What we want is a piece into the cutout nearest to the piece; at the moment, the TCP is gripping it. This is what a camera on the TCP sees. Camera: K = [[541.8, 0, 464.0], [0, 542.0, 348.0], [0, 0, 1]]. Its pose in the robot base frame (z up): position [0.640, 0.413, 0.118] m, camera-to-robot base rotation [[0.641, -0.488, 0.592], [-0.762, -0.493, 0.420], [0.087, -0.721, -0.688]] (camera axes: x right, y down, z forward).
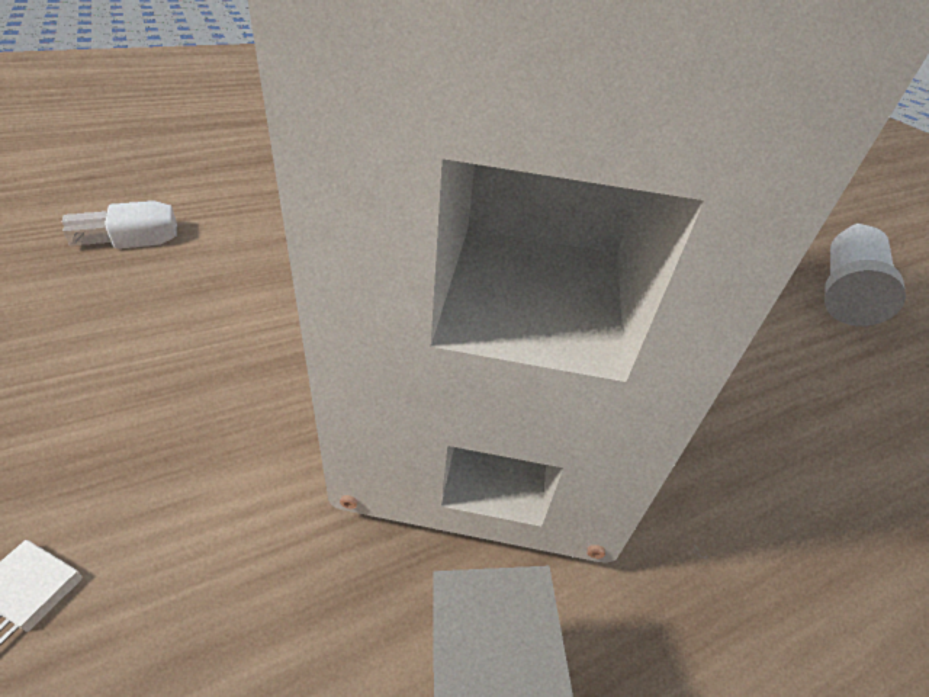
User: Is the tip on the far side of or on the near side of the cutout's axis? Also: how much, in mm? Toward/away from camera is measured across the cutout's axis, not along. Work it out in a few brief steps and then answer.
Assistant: Tip at (489, 596), cutout at (497, 488)
Gap along the axis ≈ 22.1 mm
Pushed straight in, it lands at (503, 496)
Its miss has a component of 6.8 px to the far side
Scale that way ≈ 2.53 px/mm
Offset = 6.8 / 2.53 = 2.7 mm
Answer: 2.7 mm to the far side
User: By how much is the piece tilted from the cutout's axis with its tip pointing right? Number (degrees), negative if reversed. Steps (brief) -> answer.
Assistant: Tip at (489, 596)
10 mm back along its center line: (494, 652)
If it were straight, that would be at (482, 653)
The difference has a component of 12.1 px right
At about 5.7 px/mm, that's 12.1 / 5.7 = 2.1 mm
Its tail end leans asin(2.1 / 10) = 12° that way, so its tip points left
Answer: -12
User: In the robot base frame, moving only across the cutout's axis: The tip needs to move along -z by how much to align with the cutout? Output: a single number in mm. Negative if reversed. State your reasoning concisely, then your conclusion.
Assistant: Move right ≈ -1.4 mm, along [0.51, -0.86, 0.06]
Move to the far side ≈ -2.7 mm, along [0.03, -0.05, -1.00]
z: -1.4 × 0.06 + -2.7 × -1.0 = 2.6 mm
Answer: -2.6
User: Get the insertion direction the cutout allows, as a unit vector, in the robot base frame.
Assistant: [0.86, 0.51, 0.00]
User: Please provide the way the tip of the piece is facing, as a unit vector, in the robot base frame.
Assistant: [0.74, 0.67, -0.08]
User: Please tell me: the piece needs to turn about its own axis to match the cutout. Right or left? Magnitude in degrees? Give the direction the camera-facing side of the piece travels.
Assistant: 5° right
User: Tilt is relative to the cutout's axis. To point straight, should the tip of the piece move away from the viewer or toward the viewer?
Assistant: toward
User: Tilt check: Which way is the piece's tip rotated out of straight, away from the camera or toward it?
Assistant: The tip is rotated 4° away from the camera.
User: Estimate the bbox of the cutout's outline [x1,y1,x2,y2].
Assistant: [440, 445, 563, 526]
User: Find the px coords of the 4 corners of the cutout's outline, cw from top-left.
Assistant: (447, 445), (563, 467), (541, 526), (440, 506)
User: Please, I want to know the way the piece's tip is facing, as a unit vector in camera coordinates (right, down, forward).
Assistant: [-0.05, -0.63, 0.77]
